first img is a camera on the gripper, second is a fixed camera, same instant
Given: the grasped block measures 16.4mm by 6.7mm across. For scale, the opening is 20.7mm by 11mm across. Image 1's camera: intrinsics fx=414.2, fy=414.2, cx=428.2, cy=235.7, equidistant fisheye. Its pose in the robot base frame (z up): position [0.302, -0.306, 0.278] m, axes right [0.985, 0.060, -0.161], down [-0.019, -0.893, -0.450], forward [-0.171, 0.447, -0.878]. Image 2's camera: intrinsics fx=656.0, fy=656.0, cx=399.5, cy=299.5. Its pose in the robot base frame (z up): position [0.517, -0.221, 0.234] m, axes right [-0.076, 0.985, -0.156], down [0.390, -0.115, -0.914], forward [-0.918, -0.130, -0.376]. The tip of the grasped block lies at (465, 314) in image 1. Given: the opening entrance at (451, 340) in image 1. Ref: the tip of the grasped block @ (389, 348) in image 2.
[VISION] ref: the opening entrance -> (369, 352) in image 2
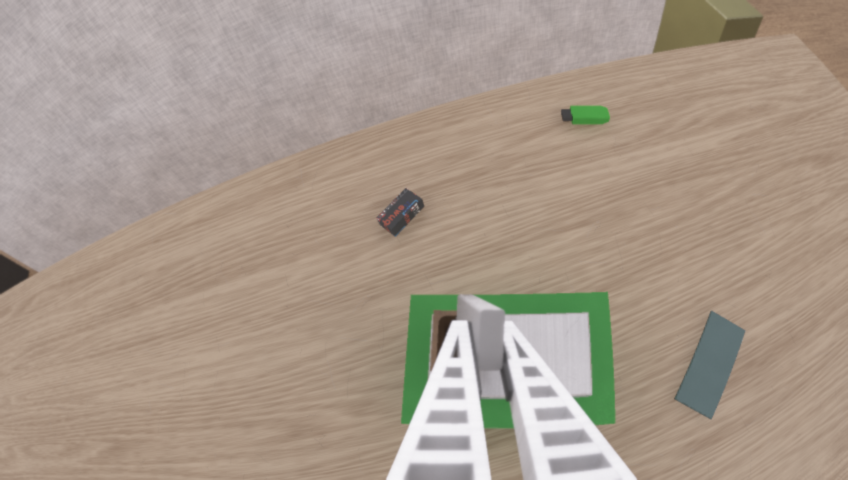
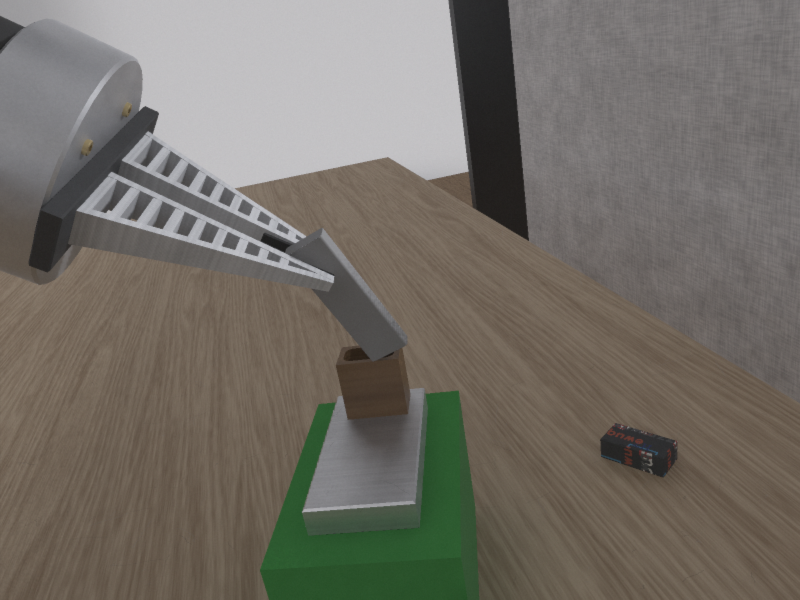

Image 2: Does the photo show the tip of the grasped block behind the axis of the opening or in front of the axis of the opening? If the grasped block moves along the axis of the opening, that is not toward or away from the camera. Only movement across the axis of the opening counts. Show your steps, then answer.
Image 2: leading end at (389, 348), opening at (369, 352)
Image 1: leading end at (465, 314), opening at (451, 340)
Let g be the gap along the axis, d the offset away from image 2's camera, and s the offset to the right in image 2
s ≈ 8.4 mm
In image 2 it looks 0.1 mm out along the axis: 0.9 g + 0.44 d - 0.01 s = 0.1
In image 1 it looks 9.6 mm across the axis (right is positive): -0.95 d + 0.31 s = 9.6
Solving: g = 3.8 mm, d = -7.4 mm
So: In front
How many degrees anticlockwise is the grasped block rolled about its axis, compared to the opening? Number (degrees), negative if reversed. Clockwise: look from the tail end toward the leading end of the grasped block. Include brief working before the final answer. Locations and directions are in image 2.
Across its leading end, its midline runs from (372, 357) to (407, 339)
Matched to the opening, that would run from (372, 357) to (407, 339)
So it's rolled about 0°
So: 0
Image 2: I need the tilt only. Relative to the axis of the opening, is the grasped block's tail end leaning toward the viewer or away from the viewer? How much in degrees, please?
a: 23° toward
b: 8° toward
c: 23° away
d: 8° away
b
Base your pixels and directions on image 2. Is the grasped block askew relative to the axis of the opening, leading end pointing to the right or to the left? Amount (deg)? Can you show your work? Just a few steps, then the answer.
Leading end at (389, 348)
50 mm back along its center line: (313, 255)
If it were straight, that would be at (367, 226)
The difference has a component of 57.6 px to the left
At about 2.78 px/mm, that's 57.6 / 2.78 = 20.7 mm
Its tail end leans asin(20.7 / 50) = 24° that way, so its leading end points to the right
So: Right, 24°
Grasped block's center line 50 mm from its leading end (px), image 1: (487, 336)
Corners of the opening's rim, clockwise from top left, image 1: (438, 315), (465, 315), (463, 366), (435, 365)
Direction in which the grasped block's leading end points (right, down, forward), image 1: [-0.04, 0.07, 1.00]
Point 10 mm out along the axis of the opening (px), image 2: (364, 330)
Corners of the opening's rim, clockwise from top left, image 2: (346, 349), (395, 343), (393, 356), (342, 361)
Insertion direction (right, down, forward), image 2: [0.16, 0.91, 0.38]
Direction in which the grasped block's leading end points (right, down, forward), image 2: [0.53, 0.70, 0.48]
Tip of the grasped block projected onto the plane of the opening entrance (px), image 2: (391, 356)
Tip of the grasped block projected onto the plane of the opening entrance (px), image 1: (465, 317)
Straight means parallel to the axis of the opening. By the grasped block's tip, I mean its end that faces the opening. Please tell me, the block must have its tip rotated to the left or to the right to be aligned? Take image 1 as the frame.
To the right.
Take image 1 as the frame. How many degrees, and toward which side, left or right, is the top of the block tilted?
3 degrees, right
